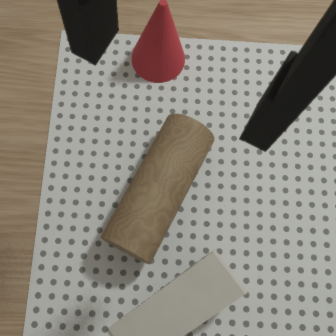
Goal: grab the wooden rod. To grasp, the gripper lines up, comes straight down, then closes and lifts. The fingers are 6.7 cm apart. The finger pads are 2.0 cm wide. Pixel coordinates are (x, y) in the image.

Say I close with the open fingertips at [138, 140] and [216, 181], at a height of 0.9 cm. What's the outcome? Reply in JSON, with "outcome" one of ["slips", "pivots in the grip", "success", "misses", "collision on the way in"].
{"outcome": "success"}
